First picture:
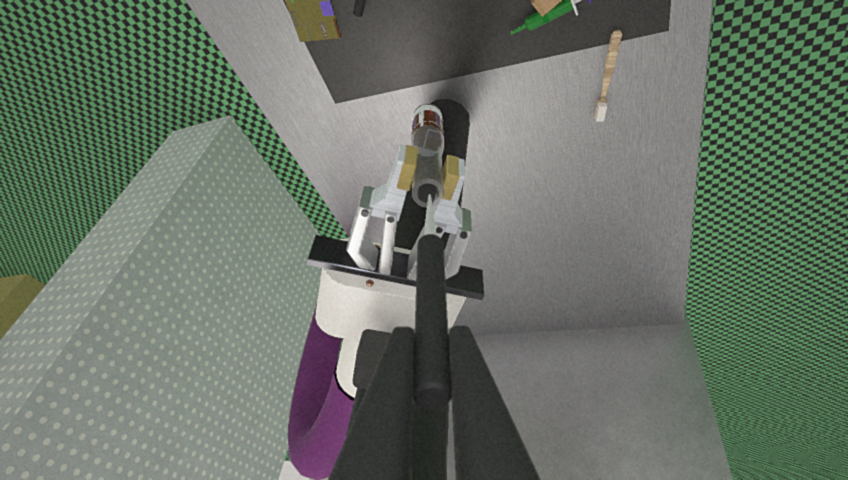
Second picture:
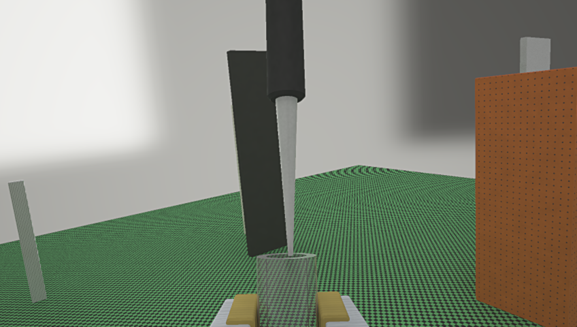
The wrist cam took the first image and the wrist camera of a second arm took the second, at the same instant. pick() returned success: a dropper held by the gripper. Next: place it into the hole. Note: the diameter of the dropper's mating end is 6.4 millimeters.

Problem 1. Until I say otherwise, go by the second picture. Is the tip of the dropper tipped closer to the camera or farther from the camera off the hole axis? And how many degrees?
0°
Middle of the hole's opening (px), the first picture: (427, 193)
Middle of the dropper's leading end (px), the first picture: (429, 195)
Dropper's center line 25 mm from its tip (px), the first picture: (430, 220)
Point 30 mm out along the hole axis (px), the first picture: (428, 223)
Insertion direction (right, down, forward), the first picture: [0.00, -0.55, 0.84]
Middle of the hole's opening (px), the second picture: (286, 255)
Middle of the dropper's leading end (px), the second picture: (290, 255)
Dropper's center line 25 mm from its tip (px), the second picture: (288, 165)
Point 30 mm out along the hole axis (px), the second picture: (283, 149)
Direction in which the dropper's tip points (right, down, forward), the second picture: [0.03, 0.99, -0.15]
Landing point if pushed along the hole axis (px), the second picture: (290, 256)
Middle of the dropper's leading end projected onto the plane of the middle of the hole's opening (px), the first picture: (429, 195)
